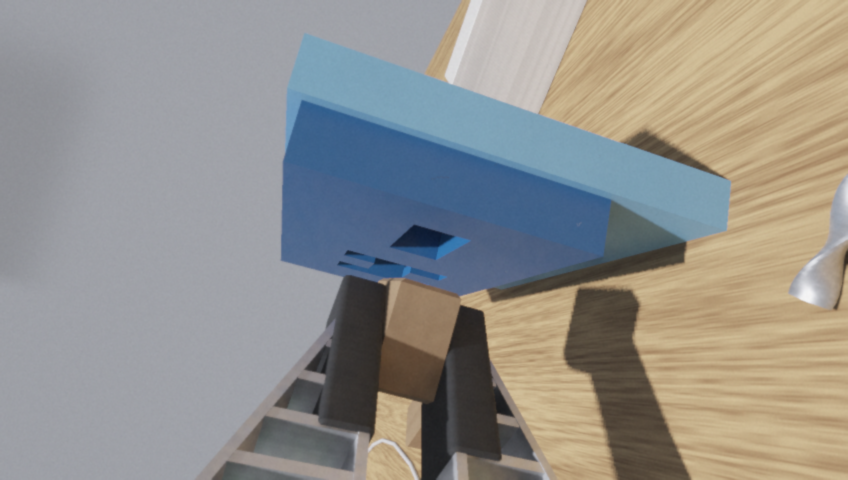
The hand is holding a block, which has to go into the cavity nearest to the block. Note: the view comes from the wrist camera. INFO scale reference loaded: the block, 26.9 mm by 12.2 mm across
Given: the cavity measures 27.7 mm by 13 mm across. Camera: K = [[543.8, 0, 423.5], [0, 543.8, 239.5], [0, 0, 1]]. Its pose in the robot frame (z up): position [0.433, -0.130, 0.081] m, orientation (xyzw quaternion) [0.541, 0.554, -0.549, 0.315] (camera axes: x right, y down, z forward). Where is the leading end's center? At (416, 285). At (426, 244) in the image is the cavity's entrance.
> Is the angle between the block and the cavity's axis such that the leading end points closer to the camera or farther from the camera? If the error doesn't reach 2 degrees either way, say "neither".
Closer
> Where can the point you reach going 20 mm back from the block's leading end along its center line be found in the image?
(390, 378)
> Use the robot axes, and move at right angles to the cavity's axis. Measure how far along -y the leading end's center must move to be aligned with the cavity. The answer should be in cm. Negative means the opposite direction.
+1.13
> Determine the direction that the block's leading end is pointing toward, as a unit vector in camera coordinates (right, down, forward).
[0.27, -0.95, 0.13]
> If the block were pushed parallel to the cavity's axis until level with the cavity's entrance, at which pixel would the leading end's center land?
(429, 231)
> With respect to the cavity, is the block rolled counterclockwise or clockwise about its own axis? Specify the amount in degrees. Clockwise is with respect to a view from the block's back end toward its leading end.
Clockwise, 0.7 degrees
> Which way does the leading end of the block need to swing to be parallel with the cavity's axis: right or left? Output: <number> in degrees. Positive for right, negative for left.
-3.2
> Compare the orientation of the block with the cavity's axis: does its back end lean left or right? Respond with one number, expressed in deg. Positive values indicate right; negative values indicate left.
-3.2
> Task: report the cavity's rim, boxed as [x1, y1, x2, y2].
[388, 224, 471, 260]
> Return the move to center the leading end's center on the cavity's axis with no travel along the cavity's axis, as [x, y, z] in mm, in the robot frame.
[0.0, -11.3, -2.4]
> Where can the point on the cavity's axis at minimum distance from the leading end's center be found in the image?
(415, 293)
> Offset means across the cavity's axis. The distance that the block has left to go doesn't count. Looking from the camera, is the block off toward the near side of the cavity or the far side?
Near side
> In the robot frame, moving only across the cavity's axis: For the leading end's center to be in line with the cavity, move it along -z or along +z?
-z
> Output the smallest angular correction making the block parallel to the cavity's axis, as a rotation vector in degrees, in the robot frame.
[0, 2, 7]
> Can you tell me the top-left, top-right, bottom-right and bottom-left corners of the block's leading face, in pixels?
(383, 278), (405, 278), (457, 293), (425, 290)
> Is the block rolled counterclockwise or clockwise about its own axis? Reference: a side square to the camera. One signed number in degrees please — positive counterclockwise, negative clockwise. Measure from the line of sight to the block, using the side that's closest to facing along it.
-12.5
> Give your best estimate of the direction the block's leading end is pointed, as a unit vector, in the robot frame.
[-0.99, 0.12, -0.03]
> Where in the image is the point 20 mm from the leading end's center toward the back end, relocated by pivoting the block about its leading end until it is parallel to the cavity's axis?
(395, 380)
